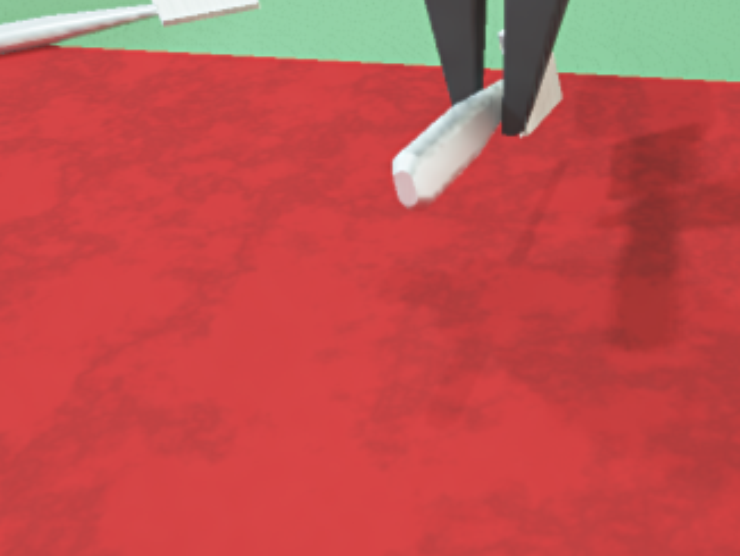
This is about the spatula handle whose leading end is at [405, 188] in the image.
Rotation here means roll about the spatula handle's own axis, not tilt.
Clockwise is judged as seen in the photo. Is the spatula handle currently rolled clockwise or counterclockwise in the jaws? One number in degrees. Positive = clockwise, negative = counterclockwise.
-15
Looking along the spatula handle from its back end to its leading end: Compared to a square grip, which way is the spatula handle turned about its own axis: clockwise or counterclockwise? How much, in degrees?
Clockwise, 15°
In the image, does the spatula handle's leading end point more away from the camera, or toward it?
Toward
